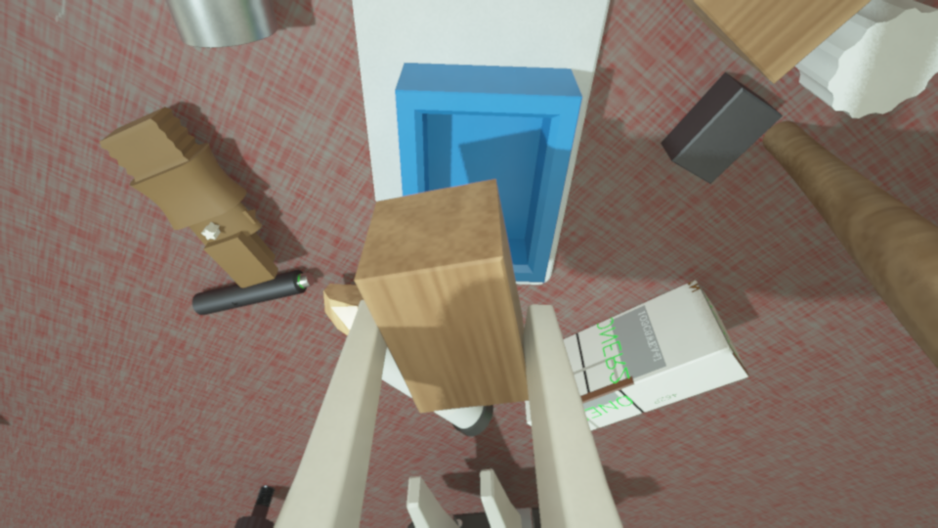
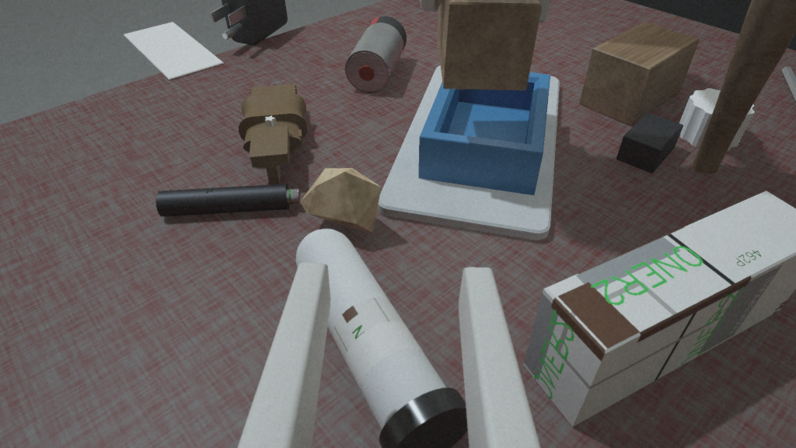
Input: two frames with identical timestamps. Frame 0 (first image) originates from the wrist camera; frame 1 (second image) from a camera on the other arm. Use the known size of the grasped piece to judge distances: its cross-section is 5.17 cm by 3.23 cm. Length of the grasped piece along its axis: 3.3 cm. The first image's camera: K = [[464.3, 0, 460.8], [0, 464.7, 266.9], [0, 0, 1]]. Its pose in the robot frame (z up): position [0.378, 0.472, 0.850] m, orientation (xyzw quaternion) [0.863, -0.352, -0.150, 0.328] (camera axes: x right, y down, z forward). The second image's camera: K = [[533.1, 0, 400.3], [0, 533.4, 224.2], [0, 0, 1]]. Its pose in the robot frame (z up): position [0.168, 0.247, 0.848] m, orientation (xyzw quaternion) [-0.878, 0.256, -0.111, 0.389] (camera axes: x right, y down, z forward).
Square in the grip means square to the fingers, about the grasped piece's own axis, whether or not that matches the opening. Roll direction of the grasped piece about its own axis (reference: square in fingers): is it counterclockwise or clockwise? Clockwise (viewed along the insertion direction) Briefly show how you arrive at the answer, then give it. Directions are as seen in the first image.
Across its leading end, its midline runs from (406, 271) to (508, 254)
Square in the fingers, that would run from (404, 261) to (509, 264)
So it's rolled about 14° counterclockwise
=> Counterclockwise

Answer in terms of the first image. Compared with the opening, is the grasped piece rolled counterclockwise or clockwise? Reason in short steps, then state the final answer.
Across its leading end, its midline runs from (406, 271) to (508, 254)
Matched to the opening, that would run from (404, 261) to (509, 264)
So it's rolled about 14° counterclockwise
=> Counterclockwise

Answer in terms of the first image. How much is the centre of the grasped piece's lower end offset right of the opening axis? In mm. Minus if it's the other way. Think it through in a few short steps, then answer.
Leading end at (456, 262), opening at (481, 202)
Gap along the axis ≈ 22.0 mm
Pushed straight in, it lands at (459, 219)
Its miss has a component of 21.9 px left
Scale that way ≈ 3.05 px/mm
Offset = 21.9 / 3.05 = 7.2 mm
=> -7.2

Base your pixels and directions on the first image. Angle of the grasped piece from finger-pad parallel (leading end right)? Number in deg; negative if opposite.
0

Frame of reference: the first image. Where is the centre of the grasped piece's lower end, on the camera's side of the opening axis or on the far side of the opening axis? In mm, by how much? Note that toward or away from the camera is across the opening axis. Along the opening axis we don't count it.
Far side, 6.8 mm

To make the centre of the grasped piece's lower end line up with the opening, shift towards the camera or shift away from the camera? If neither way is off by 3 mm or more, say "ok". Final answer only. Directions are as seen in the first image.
Towards

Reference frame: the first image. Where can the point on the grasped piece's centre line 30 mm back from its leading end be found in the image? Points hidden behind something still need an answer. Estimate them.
(454, 340)

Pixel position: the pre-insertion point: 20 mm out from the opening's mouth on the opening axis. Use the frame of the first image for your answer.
(481, 241)

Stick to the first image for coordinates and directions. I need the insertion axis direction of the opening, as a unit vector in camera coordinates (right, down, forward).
[0.03, -0.67, 0.74]

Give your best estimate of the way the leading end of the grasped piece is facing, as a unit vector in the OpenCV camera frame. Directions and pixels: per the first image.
[0.01, -0.65, 0.76]

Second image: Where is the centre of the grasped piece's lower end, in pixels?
(477, 62)

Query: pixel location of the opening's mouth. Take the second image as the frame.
(490, 102)

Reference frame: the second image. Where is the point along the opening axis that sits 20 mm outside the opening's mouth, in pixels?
(495, 61)

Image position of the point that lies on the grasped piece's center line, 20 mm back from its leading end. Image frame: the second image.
(483, 14)

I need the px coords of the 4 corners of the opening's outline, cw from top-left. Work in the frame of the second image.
(460, 70), (535, 79), (526, 141), (439, 129)

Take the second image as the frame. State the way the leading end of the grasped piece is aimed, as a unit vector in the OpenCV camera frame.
[-0.02, 0.76, 0.65]

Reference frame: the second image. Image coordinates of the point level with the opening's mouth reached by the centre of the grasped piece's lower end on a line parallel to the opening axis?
(473, 108)
